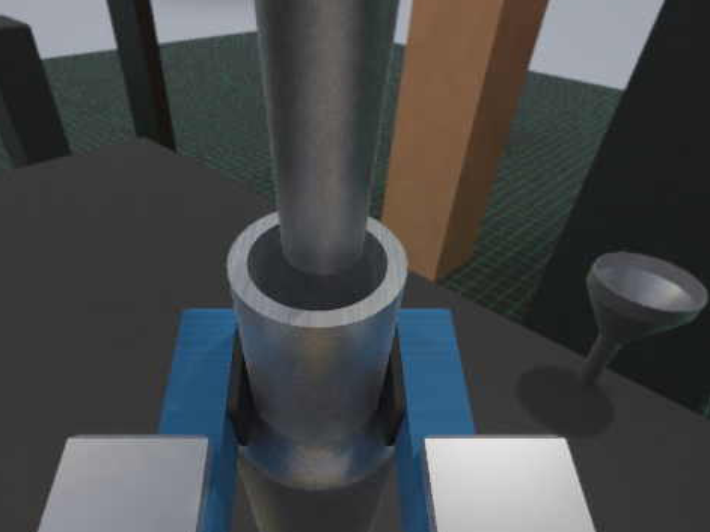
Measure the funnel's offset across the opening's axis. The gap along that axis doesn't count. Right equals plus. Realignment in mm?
-1 mm

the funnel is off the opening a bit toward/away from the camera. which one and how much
away, 2 mm

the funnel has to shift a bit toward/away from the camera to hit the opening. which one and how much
toward, 2 mm
